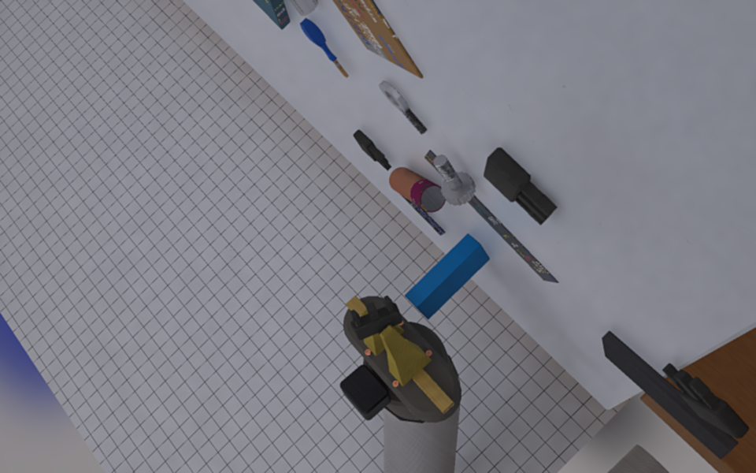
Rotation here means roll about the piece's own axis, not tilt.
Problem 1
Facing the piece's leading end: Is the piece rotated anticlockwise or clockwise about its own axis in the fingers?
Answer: clockwise

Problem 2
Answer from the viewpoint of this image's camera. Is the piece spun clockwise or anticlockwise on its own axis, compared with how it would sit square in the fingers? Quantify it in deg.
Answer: 19 degrees clockwise
